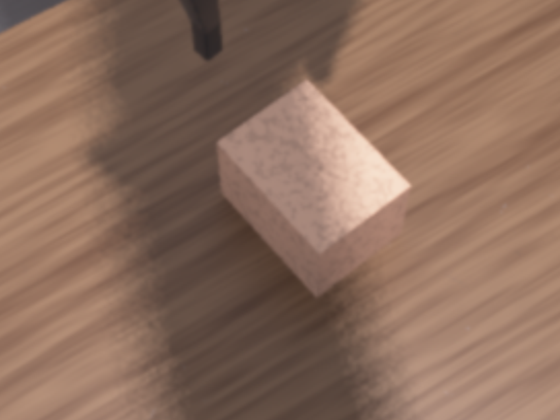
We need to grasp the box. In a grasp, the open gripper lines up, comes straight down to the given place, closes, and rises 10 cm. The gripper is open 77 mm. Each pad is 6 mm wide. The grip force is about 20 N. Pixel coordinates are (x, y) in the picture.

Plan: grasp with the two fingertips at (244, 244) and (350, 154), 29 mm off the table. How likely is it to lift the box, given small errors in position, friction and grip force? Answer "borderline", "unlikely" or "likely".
borderline
